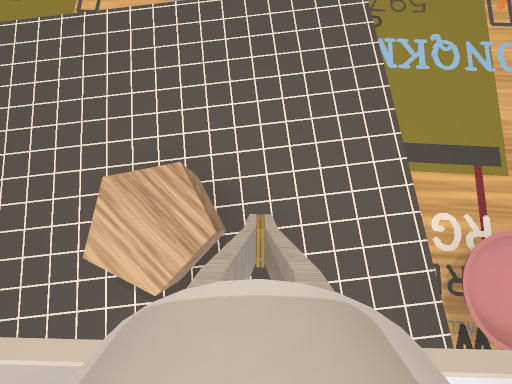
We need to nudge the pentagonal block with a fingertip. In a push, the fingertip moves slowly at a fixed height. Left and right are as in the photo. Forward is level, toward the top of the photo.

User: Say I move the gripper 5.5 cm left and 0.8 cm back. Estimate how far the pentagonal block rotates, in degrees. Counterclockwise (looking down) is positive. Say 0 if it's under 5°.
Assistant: -19

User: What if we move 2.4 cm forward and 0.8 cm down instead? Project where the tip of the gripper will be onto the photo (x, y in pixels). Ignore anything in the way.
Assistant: [260, 195]
